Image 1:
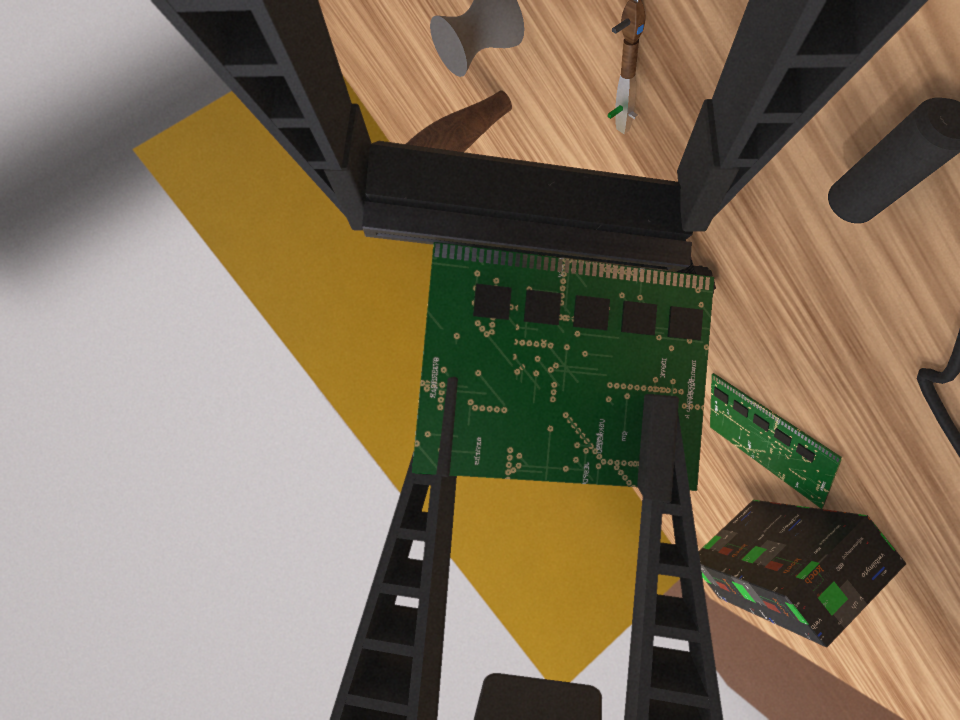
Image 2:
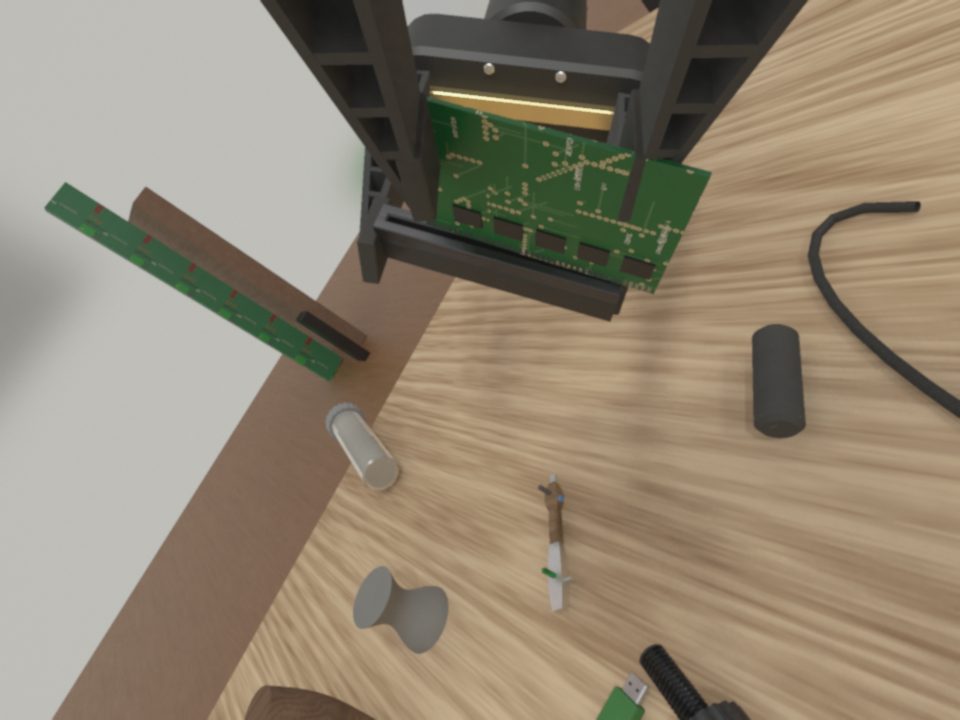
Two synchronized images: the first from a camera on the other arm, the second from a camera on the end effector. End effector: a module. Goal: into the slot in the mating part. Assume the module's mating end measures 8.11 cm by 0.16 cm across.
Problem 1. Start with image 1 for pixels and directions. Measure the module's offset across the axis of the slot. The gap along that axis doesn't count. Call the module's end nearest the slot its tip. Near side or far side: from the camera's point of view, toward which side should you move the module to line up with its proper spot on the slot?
Near side

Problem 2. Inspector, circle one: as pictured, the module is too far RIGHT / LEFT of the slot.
Right

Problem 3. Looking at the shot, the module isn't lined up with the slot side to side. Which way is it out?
Right
